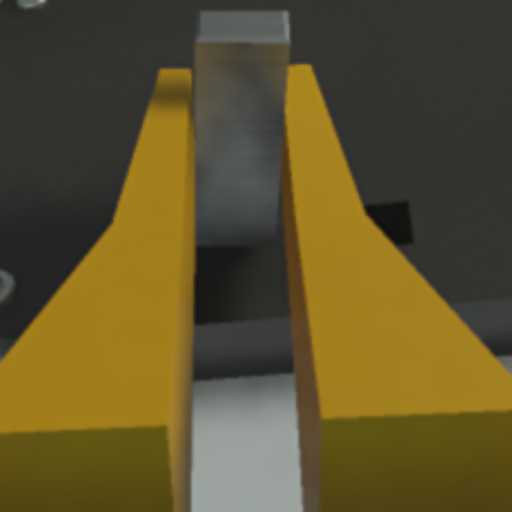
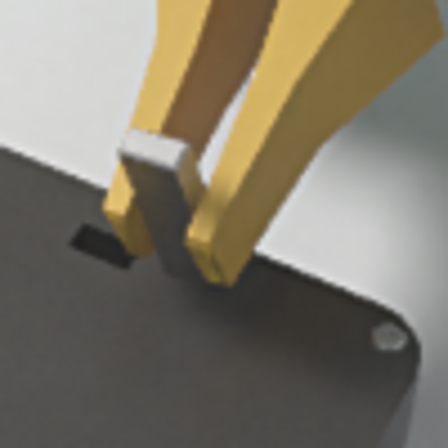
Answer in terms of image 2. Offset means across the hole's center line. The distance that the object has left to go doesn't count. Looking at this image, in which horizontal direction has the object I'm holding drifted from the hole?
To the right.
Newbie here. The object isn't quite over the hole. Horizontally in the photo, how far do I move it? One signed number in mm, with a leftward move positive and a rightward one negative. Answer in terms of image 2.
+13.1 mm
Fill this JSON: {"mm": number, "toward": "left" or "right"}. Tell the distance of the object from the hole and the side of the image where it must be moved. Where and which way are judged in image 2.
{"mm": 13.1, "toward": "left"}
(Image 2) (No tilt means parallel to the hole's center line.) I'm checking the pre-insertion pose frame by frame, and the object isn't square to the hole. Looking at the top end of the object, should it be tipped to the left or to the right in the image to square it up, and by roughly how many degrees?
To the right, about 13.5°
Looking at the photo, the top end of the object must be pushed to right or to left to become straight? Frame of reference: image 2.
right
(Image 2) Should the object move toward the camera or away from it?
away
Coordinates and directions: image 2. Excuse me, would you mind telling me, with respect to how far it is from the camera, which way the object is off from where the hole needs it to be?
Too near the camera
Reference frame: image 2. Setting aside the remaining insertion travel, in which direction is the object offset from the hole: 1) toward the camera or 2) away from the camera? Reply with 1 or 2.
1
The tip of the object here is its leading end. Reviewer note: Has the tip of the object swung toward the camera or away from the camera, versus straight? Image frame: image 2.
The tip has swung 7.3° away from the camera.
